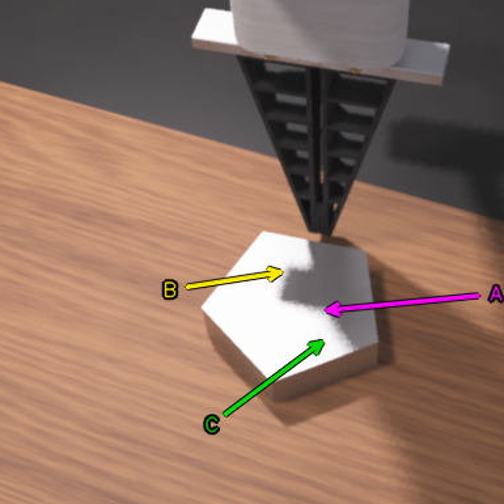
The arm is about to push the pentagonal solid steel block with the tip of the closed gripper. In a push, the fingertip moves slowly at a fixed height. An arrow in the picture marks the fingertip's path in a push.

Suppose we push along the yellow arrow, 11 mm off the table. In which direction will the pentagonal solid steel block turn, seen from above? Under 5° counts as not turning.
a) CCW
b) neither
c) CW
c
